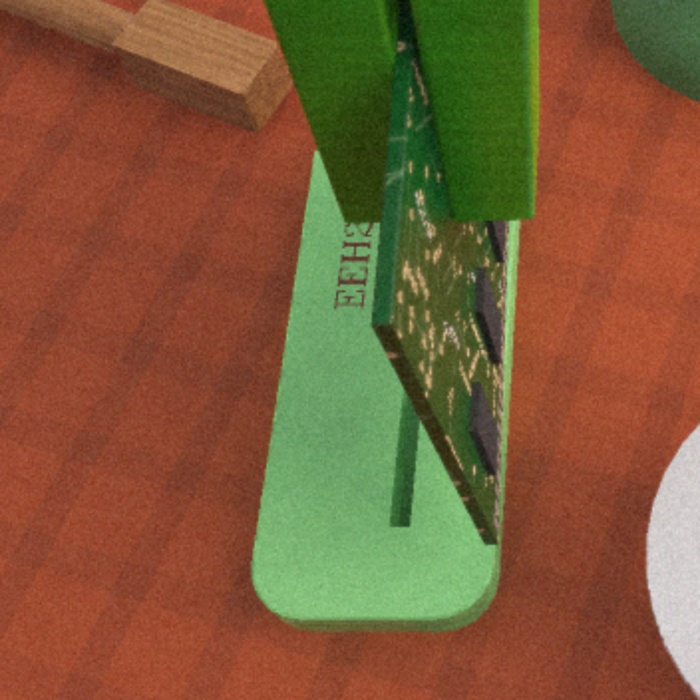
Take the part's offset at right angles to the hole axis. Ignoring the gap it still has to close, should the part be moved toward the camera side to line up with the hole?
No

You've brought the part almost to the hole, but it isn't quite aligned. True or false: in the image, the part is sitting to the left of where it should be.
False

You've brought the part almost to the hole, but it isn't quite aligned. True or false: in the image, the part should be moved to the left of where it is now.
True

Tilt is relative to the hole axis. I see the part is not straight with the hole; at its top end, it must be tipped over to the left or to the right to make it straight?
It must be tipped to the right.

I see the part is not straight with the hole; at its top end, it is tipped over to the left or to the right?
It is tipped to the left.

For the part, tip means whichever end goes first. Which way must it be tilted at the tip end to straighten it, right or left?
left
